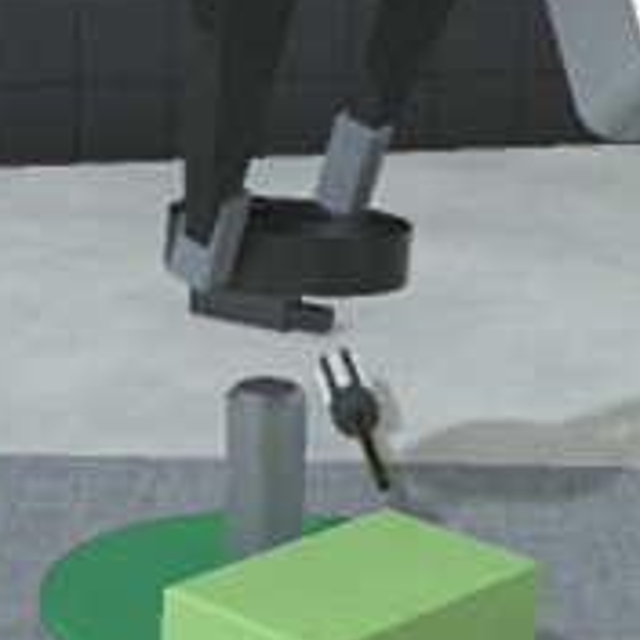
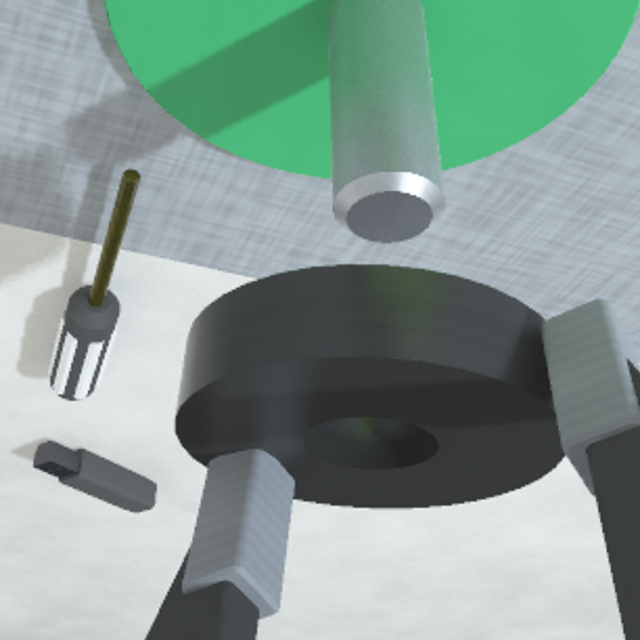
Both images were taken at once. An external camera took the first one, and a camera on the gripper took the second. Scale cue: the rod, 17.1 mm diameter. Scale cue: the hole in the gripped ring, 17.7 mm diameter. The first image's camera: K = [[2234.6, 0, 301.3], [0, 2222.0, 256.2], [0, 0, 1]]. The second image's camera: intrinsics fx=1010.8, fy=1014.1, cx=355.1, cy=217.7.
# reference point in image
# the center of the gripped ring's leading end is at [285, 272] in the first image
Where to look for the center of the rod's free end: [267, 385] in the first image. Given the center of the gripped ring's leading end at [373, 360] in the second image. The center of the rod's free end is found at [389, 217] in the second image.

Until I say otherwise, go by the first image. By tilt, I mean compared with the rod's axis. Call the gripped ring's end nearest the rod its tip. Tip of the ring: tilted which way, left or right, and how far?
3° to the left

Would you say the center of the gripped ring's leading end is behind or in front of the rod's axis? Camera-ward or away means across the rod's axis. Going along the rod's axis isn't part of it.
Behind
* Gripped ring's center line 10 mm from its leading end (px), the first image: [289, 225]
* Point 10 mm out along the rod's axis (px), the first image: [268, 340]
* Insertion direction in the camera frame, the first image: [-0.03, 0.97, 0.25]
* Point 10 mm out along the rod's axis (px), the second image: [393, 273]
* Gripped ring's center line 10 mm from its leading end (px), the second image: [371, 430]
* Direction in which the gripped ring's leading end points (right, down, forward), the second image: [0.05, -0.83, 0.56]
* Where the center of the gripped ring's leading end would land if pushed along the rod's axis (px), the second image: [366, 217]
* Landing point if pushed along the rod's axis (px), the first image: [282, 384]
